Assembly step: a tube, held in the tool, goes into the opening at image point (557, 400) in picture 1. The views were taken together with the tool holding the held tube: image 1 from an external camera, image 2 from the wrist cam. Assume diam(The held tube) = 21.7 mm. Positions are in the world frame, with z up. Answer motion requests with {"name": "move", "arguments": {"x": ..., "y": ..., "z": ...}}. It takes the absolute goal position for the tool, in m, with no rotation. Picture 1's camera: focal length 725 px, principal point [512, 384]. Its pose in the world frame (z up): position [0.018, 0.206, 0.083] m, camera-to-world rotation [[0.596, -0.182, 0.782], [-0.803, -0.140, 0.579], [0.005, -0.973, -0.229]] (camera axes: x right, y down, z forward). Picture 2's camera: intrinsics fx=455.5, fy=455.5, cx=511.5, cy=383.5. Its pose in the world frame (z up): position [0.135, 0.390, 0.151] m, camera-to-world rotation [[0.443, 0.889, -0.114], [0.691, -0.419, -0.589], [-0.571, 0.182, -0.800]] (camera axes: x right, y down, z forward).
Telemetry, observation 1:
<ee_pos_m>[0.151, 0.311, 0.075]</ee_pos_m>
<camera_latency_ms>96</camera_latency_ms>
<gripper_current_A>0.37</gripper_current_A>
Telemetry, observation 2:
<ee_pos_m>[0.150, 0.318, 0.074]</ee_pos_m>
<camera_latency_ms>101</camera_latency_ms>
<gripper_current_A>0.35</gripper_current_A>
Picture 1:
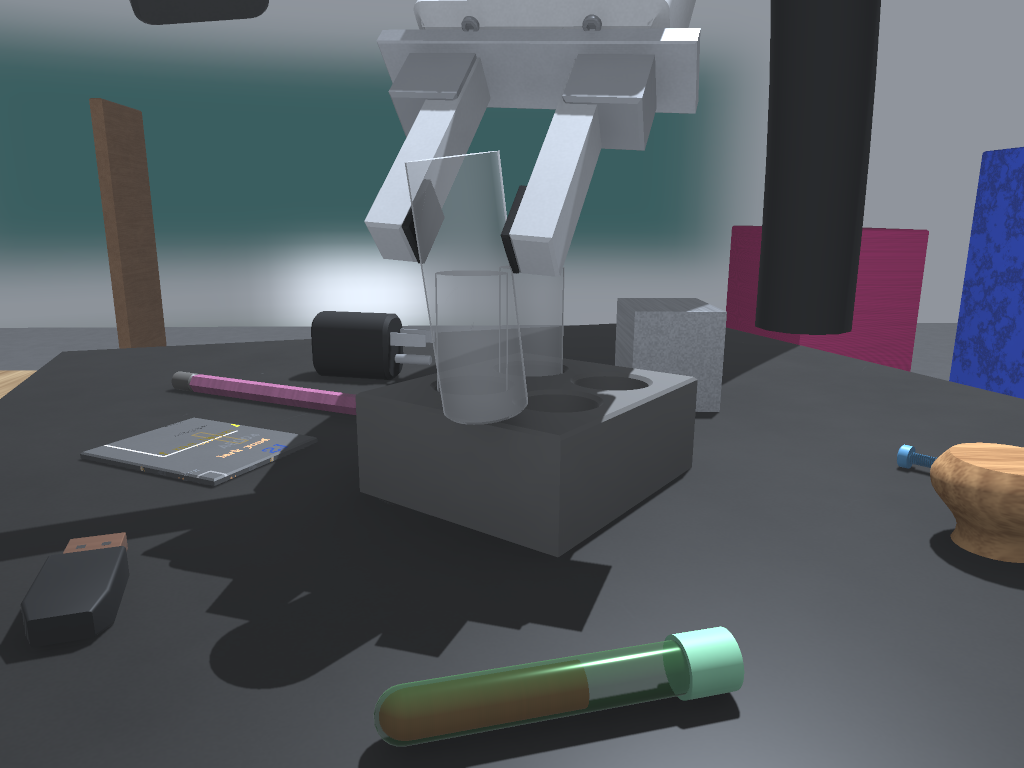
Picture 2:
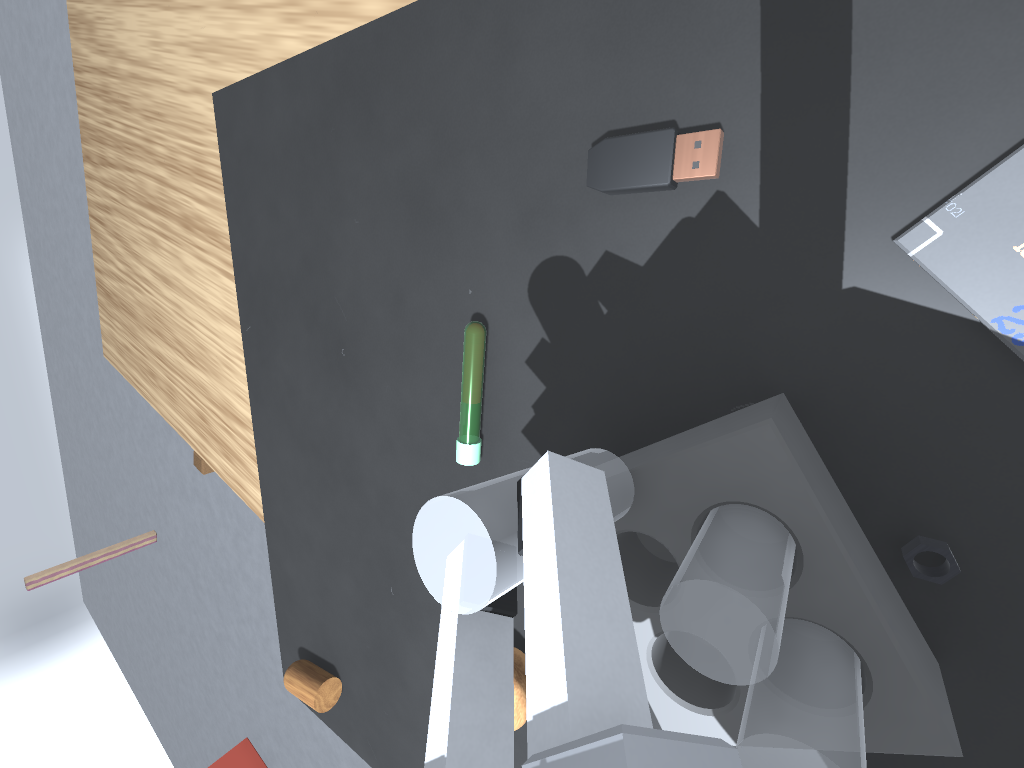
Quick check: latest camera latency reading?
101 ms

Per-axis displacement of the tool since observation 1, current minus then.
[-0.001, 0.007, -0.001]
